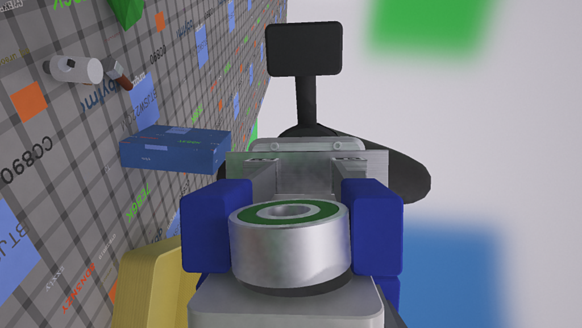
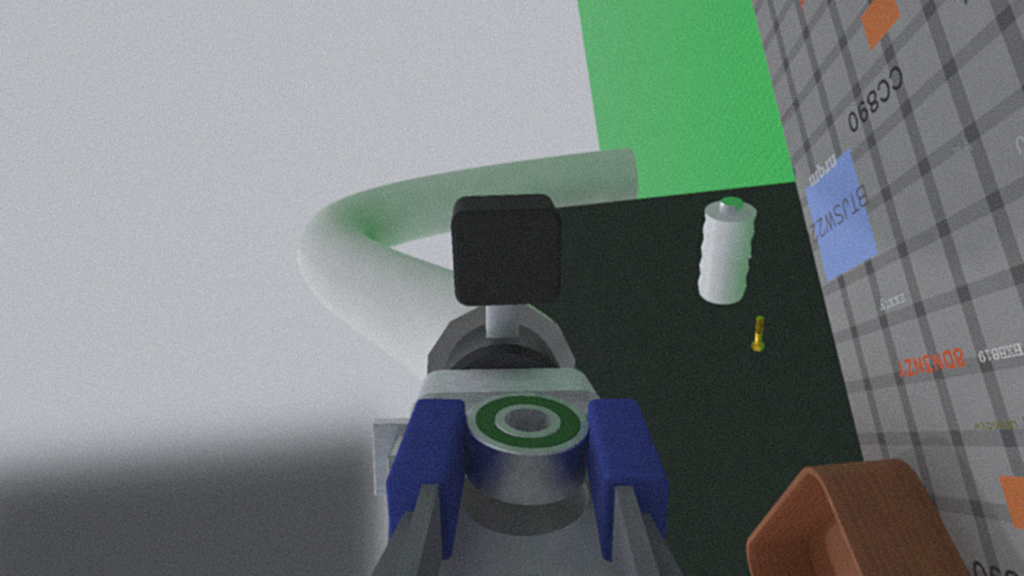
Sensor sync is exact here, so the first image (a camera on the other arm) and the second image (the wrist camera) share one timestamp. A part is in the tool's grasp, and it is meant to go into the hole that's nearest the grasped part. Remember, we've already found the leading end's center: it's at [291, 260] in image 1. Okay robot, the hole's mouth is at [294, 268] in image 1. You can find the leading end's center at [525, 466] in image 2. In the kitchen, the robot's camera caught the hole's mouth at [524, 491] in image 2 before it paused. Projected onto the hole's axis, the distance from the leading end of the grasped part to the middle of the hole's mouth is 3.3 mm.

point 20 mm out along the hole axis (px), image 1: [292, 178]
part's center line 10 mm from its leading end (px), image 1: [288, 213]
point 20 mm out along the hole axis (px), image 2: [523, 400]
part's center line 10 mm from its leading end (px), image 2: [527, 422]
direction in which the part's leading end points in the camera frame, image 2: [-0.05, 0.96, 0.28]
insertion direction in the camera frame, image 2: [0.01, 0.96, 0.28]
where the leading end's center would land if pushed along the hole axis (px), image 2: [525, 480]
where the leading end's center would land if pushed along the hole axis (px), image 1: [291, 275]
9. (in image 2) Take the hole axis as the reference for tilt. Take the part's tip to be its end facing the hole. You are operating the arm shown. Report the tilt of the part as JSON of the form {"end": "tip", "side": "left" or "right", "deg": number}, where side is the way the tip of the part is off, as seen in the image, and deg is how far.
{"end": "tip", "side": "left", "deg": 3}
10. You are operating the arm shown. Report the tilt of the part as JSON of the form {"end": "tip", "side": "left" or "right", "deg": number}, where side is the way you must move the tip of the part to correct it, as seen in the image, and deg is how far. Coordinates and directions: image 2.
{"end": "tip", "side": "right", "deg": 3}
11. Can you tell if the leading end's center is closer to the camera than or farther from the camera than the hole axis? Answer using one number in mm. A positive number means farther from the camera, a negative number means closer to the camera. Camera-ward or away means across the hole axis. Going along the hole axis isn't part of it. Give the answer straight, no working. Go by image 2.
+4
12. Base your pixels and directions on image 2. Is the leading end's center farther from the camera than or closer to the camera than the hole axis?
farther
